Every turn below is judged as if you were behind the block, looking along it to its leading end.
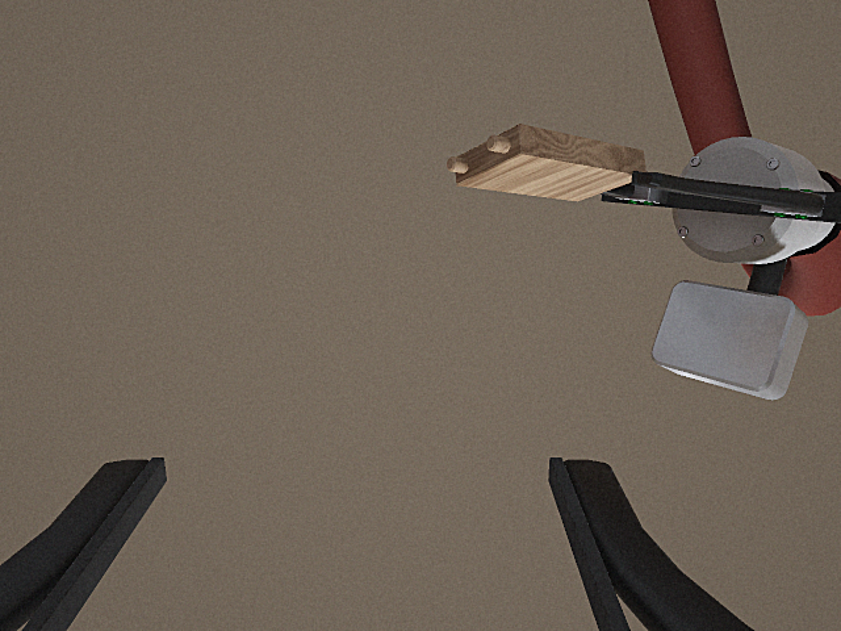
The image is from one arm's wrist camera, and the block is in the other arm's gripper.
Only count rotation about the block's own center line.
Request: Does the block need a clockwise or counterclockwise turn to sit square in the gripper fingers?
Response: Counterclockwise
